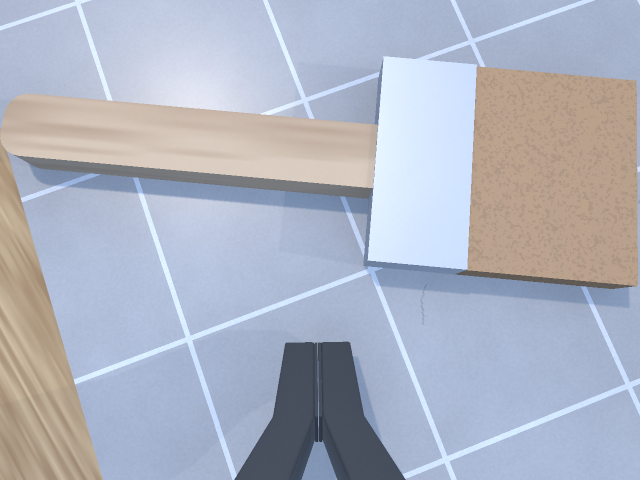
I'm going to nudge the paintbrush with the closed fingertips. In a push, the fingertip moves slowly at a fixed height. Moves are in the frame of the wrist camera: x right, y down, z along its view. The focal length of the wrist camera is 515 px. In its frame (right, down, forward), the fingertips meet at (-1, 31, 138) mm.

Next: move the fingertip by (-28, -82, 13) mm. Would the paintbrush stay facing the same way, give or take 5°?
No
